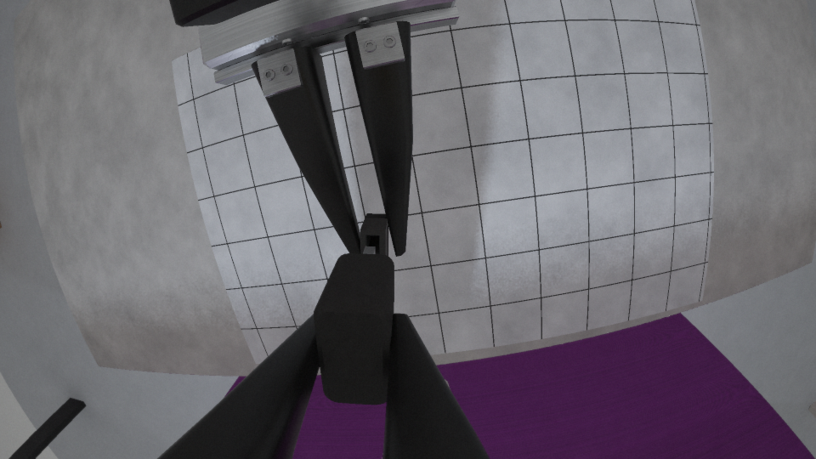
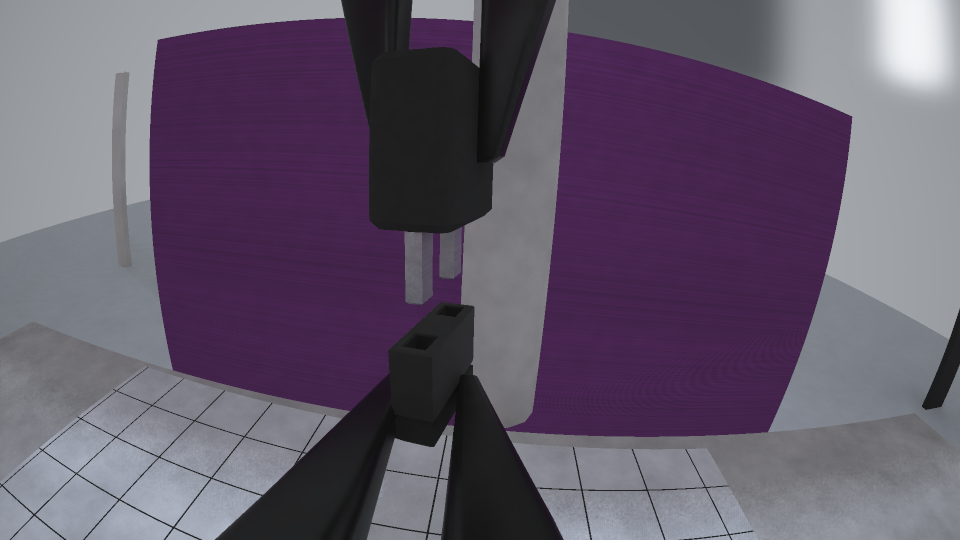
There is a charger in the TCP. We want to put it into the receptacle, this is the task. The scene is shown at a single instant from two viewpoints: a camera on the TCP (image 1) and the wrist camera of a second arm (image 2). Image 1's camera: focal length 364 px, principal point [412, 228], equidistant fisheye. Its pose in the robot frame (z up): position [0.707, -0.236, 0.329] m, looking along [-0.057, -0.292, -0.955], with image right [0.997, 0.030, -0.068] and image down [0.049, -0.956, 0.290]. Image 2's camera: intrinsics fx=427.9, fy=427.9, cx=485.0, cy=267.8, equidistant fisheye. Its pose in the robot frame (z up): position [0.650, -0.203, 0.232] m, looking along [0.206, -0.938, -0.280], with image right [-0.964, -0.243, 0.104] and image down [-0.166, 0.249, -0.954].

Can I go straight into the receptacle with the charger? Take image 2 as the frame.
Yes. It's lined up and straight, so slide it straight in.
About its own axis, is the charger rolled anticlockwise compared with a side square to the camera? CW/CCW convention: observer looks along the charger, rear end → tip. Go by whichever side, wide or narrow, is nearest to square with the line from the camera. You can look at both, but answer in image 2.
no
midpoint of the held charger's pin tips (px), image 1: [370, 278]
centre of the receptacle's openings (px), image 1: [373, 268]
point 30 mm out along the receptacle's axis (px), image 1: [365, 303]
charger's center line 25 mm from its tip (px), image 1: [364, 310]
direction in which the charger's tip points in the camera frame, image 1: [-0.01, -0.31, 0.95]
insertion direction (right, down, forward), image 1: [-0.01, -0.31, 0.95]
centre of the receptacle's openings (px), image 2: [436, 324]
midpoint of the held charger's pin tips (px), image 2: [436, 287]
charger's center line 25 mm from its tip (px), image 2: [437, 186]
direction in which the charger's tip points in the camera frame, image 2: [-0.03, 0.97, 0.25]
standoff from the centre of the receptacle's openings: 10 mm
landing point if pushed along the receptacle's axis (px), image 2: [436, 324]
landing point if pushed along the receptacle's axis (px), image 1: [373, 268]
